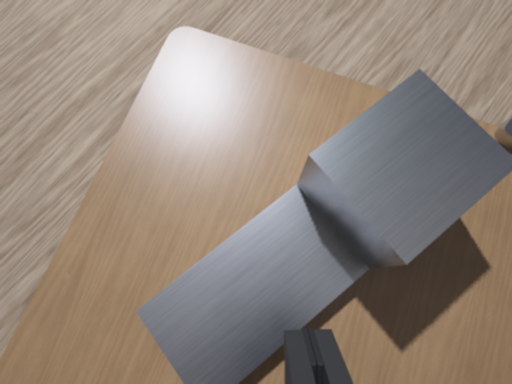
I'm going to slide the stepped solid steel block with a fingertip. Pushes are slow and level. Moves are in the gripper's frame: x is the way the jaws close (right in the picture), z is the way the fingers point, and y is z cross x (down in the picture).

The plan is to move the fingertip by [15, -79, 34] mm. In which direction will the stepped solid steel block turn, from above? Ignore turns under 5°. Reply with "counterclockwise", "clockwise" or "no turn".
clockwise
